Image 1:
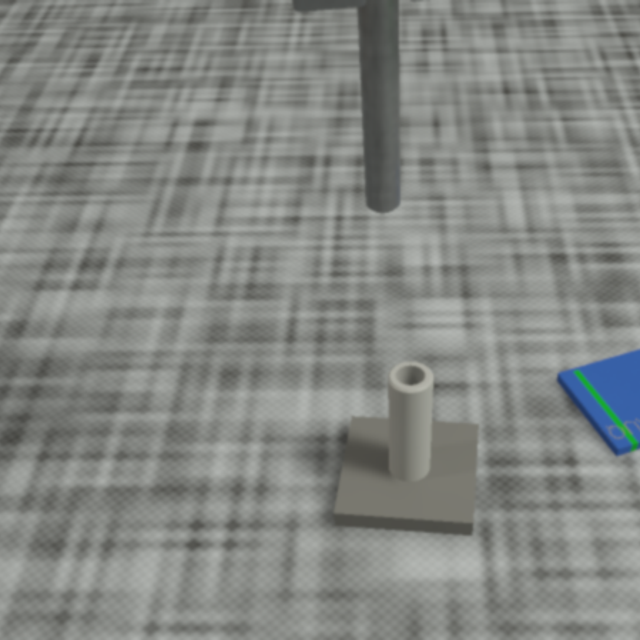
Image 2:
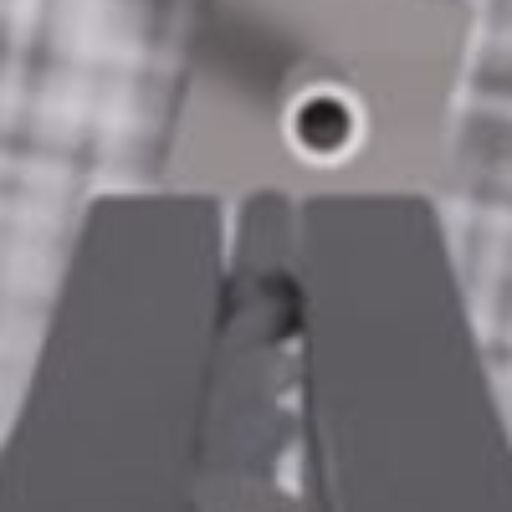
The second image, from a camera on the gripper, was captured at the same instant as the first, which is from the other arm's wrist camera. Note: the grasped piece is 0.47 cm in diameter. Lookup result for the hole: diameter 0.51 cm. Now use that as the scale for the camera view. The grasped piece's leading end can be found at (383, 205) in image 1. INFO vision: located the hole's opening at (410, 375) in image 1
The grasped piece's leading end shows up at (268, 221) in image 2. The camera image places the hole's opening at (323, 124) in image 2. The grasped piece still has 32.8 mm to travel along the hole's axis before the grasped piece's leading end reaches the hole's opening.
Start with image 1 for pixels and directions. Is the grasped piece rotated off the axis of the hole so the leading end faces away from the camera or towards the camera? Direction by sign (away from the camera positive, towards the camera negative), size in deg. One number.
-1.1
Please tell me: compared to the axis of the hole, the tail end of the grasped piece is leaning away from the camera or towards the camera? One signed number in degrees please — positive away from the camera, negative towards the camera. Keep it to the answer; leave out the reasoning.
+1.1
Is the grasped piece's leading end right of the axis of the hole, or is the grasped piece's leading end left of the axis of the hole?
left
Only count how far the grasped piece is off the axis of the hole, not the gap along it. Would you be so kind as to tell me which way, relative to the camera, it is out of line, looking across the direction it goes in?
Toward the camera
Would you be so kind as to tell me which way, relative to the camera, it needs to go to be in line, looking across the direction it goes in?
Away from the camera
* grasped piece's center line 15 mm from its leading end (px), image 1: (380, 88)
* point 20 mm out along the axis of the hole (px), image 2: (328, 157)
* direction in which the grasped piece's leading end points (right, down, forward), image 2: [0.01, 0.03, 1.00]
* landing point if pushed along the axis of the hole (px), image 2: (270, 156)
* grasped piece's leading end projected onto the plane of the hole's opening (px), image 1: (386, 390)
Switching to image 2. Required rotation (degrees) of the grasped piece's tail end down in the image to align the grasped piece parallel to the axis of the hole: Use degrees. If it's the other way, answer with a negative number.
+1.2
